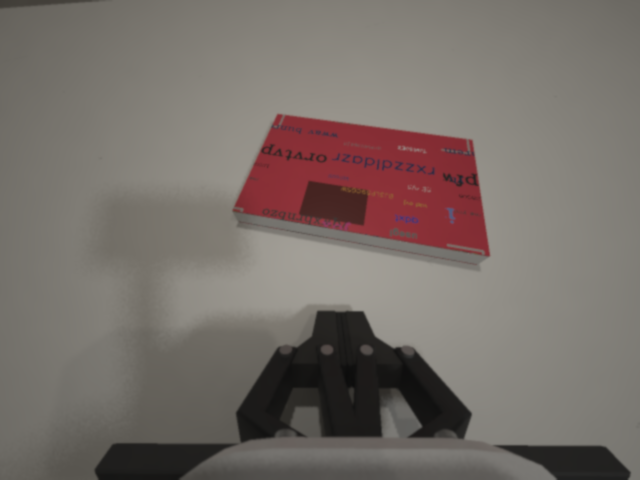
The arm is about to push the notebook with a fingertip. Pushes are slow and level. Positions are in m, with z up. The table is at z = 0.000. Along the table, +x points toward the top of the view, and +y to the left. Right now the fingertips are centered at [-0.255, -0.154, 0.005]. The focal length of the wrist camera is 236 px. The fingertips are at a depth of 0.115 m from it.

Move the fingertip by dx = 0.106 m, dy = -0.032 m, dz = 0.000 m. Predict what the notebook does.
It slides, and turns counterclockwise by about 20° (seen from above).

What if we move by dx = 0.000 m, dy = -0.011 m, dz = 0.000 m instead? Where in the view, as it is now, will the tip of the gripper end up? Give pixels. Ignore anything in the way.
[362, 321]

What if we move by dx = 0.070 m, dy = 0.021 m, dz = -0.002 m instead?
[302, 207]

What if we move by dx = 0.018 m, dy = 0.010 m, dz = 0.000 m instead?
[319, 286]

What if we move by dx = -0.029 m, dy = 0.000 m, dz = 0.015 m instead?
[346, 396]

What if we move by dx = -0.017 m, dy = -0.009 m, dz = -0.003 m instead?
[360, 359]
